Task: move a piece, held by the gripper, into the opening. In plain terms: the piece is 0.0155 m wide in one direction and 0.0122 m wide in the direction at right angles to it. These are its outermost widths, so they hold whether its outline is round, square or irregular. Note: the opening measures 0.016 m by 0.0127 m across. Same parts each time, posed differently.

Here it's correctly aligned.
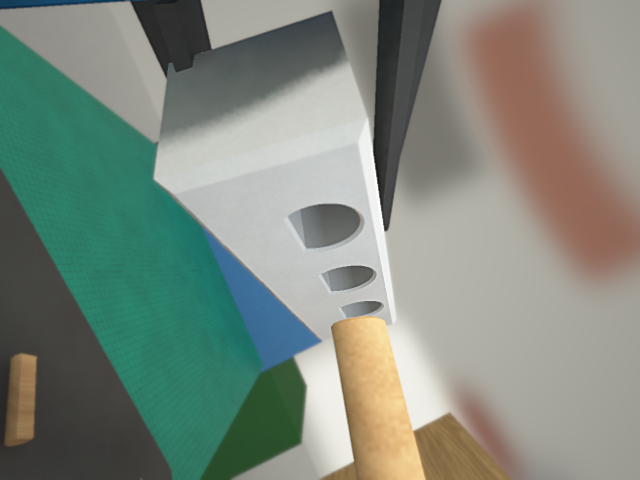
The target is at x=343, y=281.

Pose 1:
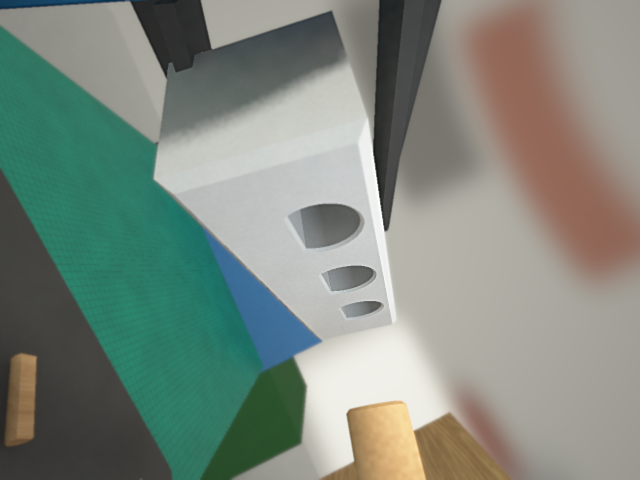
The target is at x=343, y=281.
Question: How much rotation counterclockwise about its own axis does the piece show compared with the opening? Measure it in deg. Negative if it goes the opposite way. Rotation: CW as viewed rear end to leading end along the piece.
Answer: 0.0

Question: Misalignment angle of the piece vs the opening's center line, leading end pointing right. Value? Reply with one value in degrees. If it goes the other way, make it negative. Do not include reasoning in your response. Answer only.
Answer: 0.0

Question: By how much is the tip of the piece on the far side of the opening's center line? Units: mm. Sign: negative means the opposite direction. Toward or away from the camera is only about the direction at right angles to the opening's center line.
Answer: -0.2

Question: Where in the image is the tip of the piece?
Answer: x=369, y=406

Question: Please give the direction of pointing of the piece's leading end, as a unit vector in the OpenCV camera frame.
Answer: [-0.16, -0.84, 0.52]

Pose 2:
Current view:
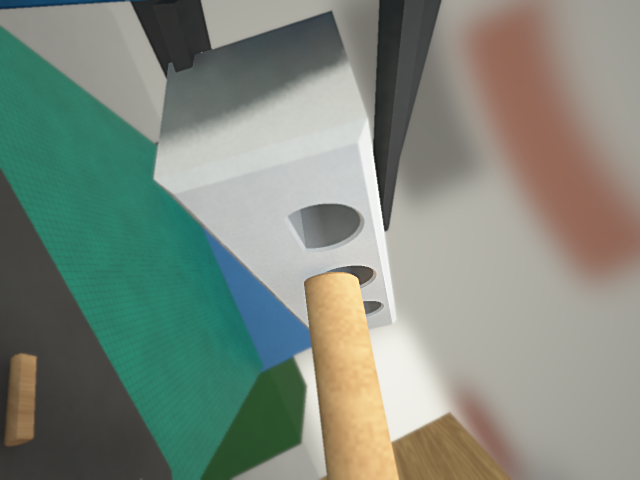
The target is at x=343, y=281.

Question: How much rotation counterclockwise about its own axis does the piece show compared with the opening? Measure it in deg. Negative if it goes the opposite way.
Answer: 3.5

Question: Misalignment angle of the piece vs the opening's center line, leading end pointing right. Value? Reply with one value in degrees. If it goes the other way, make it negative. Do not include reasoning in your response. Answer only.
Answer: 1.2

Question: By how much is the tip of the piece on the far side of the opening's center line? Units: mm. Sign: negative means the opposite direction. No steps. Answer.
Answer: -2.2

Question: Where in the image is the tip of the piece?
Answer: x=327, y=283

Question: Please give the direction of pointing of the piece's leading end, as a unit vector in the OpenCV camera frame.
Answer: [-0.14, -0.86, 0.49]

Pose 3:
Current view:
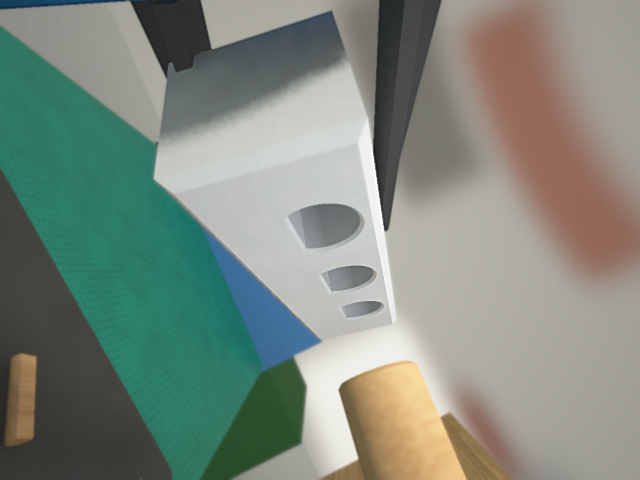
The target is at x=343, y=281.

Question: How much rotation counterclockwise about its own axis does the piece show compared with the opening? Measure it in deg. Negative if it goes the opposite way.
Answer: 23.2

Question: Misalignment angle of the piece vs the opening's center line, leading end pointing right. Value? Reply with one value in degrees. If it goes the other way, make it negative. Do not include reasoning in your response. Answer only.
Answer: -7.6

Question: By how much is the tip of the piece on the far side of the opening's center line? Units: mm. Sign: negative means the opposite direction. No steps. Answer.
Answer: -16.6

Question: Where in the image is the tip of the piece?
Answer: x=374, y=375

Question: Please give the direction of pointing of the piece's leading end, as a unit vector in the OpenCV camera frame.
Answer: [-0.28, -0.80, 0.53]

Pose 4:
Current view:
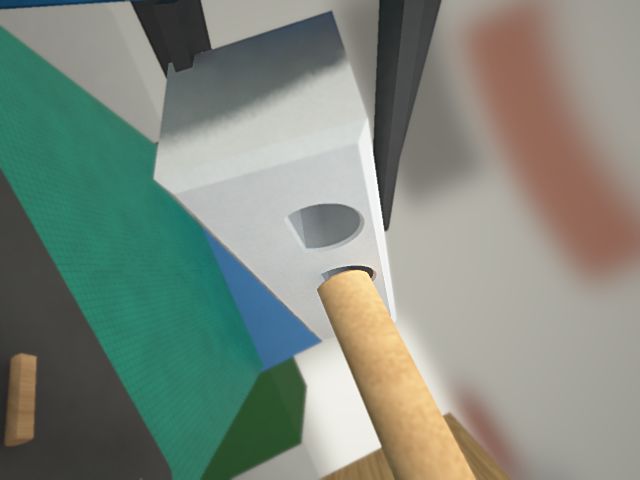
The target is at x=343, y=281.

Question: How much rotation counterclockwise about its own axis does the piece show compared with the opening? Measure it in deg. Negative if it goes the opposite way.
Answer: 9.9

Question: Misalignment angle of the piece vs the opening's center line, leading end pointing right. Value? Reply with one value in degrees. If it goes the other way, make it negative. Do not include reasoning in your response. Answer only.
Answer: -12.5

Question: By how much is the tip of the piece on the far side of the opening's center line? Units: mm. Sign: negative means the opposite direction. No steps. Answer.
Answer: -1.2

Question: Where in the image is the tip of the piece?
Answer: x=340, y=286

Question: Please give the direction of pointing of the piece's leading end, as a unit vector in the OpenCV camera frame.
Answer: [-0.36, -0.75, 0.55]

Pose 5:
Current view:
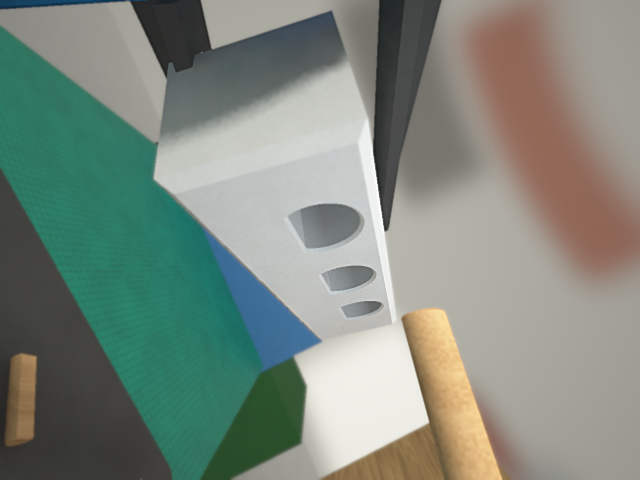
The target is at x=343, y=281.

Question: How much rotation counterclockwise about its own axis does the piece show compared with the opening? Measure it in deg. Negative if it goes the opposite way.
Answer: 13.0

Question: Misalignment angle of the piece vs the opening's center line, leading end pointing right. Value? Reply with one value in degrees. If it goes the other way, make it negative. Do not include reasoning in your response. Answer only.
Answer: 0.5

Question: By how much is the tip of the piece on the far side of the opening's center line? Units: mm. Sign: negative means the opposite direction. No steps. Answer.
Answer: 25.5

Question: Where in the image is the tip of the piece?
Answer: x=419, y=316

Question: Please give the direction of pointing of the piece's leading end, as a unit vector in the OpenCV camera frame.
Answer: [-0.15, -0.85, 0.51]

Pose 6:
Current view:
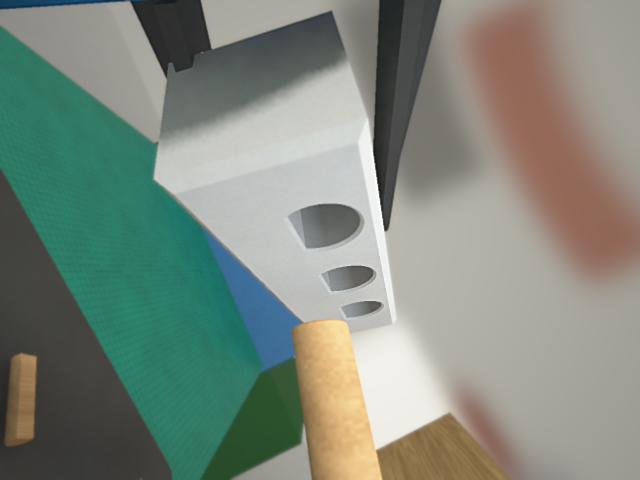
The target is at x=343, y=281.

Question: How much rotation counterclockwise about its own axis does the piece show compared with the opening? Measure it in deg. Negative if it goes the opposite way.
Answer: 3.4

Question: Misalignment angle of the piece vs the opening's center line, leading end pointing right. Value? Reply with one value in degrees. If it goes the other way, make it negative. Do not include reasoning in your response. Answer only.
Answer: -1.6

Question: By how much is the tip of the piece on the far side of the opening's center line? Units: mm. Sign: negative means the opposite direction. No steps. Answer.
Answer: 1.4

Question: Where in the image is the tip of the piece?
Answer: x=316, y=328

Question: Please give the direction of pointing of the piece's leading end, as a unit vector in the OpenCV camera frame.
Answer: [-0.18, -0.84, 0.51]
